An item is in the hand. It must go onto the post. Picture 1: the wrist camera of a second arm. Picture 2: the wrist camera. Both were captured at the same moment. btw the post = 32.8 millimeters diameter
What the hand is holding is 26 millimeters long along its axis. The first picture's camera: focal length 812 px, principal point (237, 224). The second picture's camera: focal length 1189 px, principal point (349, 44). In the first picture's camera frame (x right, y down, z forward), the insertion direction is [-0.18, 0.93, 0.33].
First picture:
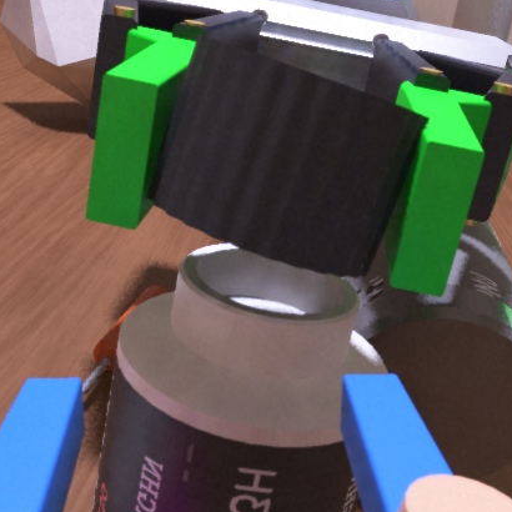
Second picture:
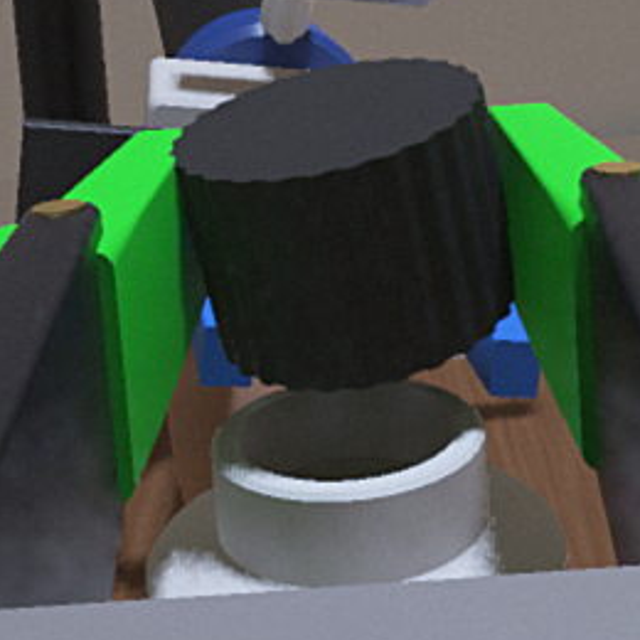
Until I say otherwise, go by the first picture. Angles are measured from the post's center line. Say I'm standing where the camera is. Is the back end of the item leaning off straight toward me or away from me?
Away
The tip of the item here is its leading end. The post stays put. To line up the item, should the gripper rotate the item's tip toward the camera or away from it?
Rotate the tip 9° away from the camera.
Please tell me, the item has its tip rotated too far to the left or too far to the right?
Too far to the left.
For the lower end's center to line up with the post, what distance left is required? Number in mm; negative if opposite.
-3.9
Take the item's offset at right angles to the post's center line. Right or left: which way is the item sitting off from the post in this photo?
left
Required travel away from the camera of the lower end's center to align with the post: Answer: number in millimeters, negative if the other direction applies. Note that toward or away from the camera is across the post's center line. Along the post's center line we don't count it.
9.4
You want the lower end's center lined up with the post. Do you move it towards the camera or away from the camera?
Away
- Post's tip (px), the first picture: (270, 278)
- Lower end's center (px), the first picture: (257, 229)
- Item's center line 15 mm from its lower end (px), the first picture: (289, 142)
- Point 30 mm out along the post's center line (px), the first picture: (305, 115)
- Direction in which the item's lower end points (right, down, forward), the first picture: [-0.33, 0.93, 0.18]
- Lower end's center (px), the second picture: (369, 303)
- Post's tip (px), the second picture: (347, 428)
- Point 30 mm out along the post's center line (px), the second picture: (329, 182)
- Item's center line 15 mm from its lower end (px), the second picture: (344, 196)
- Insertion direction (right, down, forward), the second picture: [0.07, 0.99, 0.11]
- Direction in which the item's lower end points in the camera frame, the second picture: [0.21, 0.94, 0.27]
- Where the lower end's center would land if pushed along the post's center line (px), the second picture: (375, 394)
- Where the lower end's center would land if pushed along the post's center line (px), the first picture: (244, 295)
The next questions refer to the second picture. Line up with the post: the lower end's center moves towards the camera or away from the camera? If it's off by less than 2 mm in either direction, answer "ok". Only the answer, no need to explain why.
Towards
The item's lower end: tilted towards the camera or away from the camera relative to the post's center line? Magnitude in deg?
9° away
